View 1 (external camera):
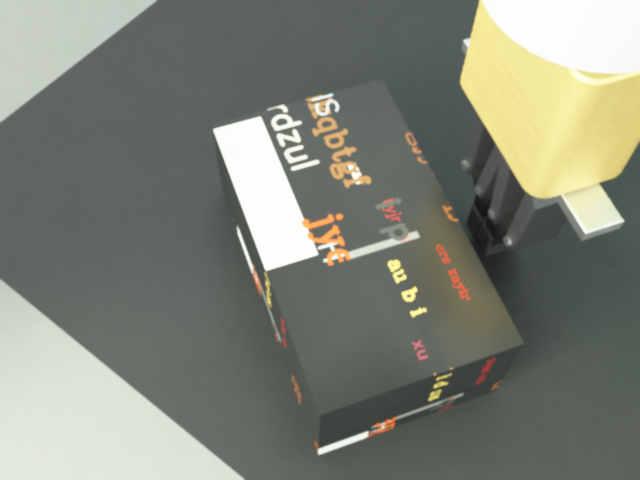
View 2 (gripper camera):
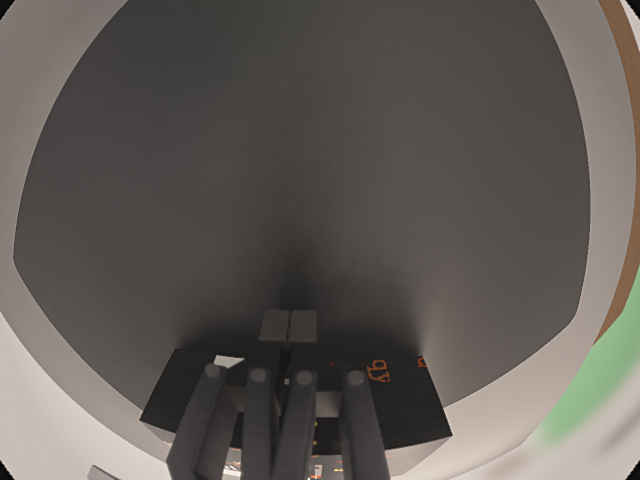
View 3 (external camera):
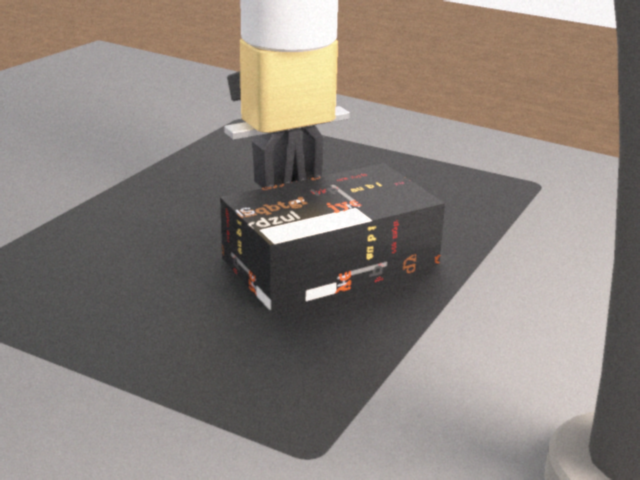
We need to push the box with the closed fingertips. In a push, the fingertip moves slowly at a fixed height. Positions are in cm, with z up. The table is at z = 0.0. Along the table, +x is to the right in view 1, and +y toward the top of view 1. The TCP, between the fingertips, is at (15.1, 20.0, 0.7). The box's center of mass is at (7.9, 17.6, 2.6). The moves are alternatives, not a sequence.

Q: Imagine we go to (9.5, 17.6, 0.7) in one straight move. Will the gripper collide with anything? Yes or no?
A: Yes

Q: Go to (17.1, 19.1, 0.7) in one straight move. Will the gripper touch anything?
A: No

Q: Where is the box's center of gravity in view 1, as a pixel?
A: (352, 255)

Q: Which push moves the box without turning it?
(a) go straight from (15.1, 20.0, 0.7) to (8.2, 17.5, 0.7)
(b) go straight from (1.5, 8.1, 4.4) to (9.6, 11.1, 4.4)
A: (a)

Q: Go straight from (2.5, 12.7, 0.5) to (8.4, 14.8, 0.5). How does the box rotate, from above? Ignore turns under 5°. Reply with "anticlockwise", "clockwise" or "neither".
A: anticlockwise

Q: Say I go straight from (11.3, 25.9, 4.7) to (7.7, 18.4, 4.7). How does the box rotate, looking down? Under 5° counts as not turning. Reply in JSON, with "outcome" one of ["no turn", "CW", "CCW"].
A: {"outcome": "CCW"}

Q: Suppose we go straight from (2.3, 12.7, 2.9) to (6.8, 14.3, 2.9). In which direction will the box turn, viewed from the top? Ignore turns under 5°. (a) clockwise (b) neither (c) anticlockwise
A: c

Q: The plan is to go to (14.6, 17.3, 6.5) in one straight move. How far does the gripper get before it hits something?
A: All the way

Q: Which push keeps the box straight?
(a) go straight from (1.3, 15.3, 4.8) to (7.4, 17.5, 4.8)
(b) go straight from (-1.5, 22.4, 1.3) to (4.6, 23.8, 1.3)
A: (a)

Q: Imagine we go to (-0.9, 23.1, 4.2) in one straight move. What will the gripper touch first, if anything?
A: The box

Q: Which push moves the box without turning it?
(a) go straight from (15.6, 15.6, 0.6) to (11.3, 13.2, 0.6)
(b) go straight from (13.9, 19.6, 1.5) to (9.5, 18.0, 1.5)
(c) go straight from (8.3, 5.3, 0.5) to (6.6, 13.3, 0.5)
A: (b)
